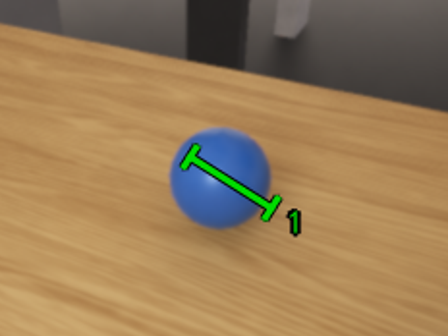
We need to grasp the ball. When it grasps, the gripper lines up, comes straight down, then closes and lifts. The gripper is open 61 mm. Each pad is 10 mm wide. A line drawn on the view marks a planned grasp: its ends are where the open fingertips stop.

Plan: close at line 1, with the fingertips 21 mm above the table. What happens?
It's held firmly, and lifts cleanly.
